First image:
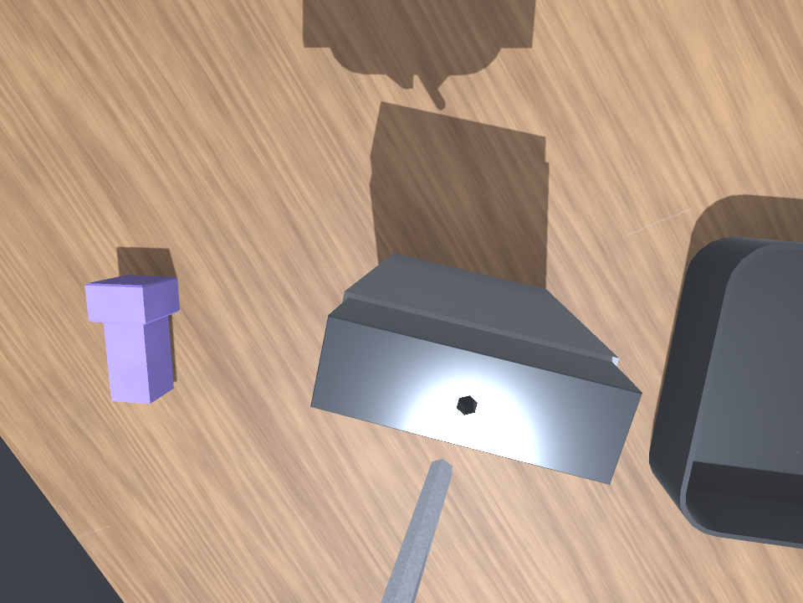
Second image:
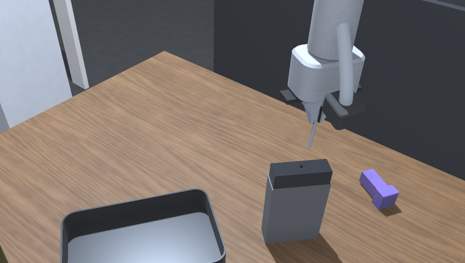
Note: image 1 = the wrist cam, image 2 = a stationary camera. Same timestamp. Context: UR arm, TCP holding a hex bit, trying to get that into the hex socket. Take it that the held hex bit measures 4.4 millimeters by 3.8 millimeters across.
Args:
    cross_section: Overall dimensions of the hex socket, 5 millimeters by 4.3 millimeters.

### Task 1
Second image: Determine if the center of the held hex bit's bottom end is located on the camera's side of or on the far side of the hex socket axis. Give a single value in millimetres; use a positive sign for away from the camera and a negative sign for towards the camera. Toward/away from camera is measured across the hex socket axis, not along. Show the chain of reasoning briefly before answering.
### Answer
The second image: leading end at (308, 147), hex socket at (301, 166)
The first image: leading end at (442, 467), hex socket at (466, 405)
Let g be the gap along the axis, d the offset away from the second image's camera, and s the offset to the right in the second image
s ≈ 5.1 mm
In the second image it looks 25.2 mm out along the axis: 0.74 g + 0.67 d = 25.2
In the first image it looks -5.1 mm across the axis (right is positive): -0.65 d - 0.76 s = -5.1
Solving: g = 32.3 mm, d = 1.9 mm
Final answer: 1.9
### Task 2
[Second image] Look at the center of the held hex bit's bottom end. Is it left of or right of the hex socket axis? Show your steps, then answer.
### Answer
Leading end at (308, 147), hex socket at (301, 166)
Gap along the axis ≈ 32.4 mm
Pushed straight in, it lands at (305, 166)
Its miss has a component of 3.9 px right
Scale that way ≈ 0.77 px/mm
Offset = 3.9 / 0.77 = 5.1 mm
Final answer: Right
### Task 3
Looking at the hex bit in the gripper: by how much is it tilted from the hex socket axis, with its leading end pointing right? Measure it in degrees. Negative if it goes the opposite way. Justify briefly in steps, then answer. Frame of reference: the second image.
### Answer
Leading end at (308, 147)
30 mm back along its center line: (314, 126)
If it were straight, that would be at (312, 129)
The difference has a component of 1.1 px right
At about 0.82 px/mm, that's 1.1 / 0.82 = 1.3 mm
Its tail end leans asin(1.3 / 30) = 2° that way, so its leading end points left
Final answer: -2
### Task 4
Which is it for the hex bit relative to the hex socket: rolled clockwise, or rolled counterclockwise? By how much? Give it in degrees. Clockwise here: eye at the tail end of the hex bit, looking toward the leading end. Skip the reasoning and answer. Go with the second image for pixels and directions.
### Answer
11 degrees counterclockwise
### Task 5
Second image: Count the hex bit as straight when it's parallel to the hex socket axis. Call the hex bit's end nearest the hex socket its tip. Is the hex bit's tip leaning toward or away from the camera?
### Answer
It's leaning toward the camera.
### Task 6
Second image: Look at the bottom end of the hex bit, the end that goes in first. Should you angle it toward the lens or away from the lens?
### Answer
away
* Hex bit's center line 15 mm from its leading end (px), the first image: (421, 530)
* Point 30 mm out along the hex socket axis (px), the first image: (470, 469)
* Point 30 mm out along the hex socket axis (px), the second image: (304, 149)
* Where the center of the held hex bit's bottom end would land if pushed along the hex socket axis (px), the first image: (446, 398)
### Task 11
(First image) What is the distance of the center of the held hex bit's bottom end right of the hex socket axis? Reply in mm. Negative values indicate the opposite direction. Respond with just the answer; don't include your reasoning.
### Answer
-5.2
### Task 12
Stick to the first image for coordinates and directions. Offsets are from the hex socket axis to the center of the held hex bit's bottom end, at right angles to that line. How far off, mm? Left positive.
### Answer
5.2 mm
